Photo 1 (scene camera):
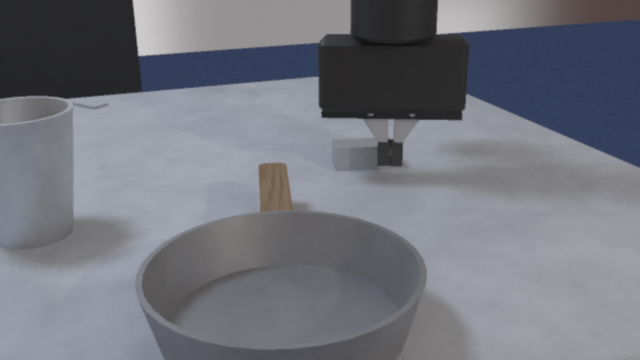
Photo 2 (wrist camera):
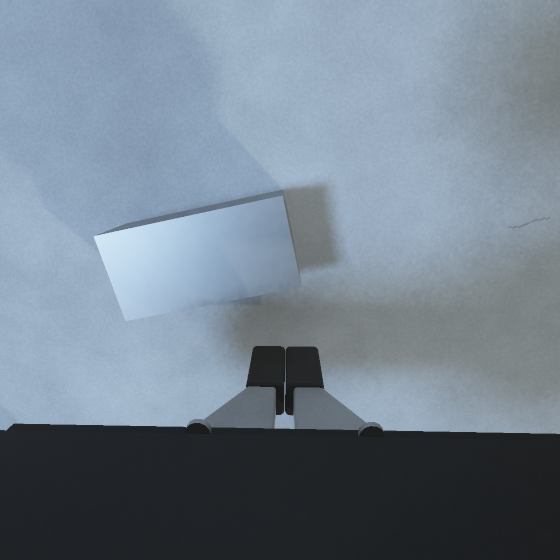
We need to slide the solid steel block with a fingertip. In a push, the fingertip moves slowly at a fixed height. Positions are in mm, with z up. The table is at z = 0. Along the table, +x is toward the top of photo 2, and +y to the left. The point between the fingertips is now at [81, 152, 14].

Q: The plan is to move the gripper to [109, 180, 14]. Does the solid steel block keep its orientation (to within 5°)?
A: No.

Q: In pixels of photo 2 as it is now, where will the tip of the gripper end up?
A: [194, 280]
